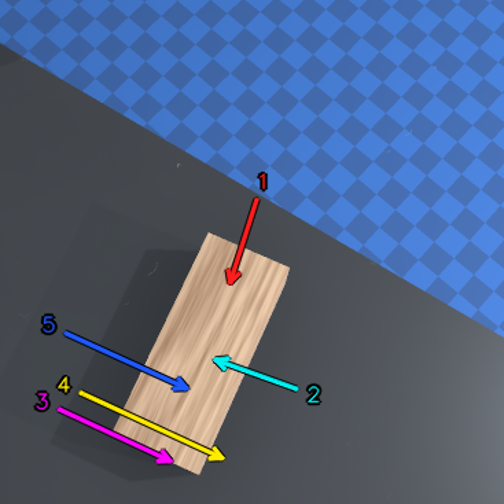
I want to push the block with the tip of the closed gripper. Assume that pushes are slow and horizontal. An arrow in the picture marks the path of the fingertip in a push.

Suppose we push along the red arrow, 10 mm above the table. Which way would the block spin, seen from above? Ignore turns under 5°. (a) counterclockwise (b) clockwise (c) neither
c
